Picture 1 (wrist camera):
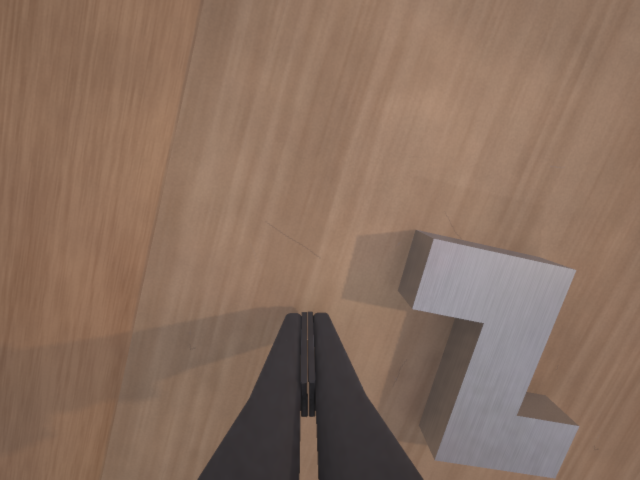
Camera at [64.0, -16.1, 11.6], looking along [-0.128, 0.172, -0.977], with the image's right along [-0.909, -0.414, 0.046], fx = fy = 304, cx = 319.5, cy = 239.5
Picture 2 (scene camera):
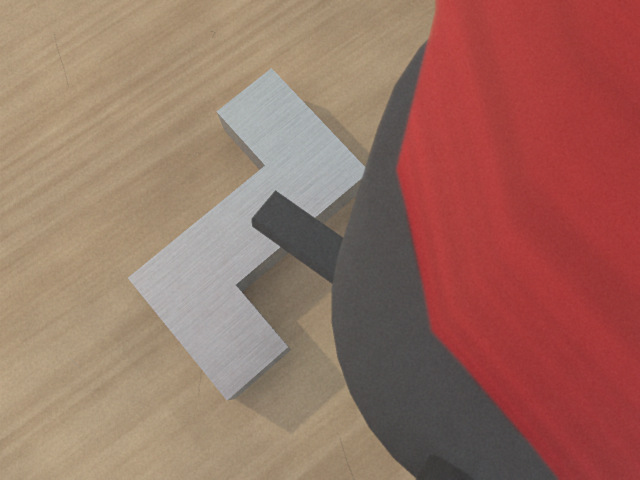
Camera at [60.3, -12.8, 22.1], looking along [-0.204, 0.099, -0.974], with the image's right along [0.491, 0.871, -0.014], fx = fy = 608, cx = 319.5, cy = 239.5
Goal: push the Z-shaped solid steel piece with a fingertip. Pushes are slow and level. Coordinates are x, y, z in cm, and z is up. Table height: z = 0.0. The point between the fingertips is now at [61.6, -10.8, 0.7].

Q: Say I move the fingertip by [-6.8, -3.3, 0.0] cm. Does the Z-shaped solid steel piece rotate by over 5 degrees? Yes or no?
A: Yes

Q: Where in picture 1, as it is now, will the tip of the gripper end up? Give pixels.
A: [496, 318]

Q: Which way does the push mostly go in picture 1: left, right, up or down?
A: right
